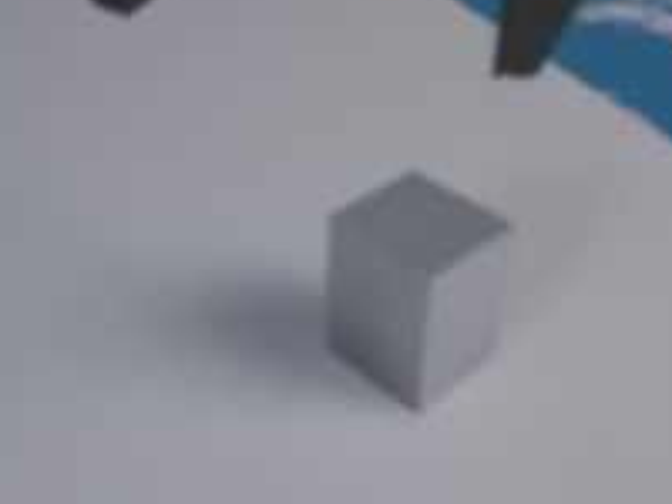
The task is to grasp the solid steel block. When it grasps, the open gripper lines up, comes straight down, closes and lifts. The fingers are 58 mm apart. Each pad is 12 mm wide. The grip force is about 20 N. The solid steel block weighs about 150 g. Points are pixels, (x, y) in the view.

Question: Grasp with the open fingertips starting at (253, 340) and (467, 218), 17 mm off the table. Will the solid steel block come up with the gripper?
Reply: Yes.
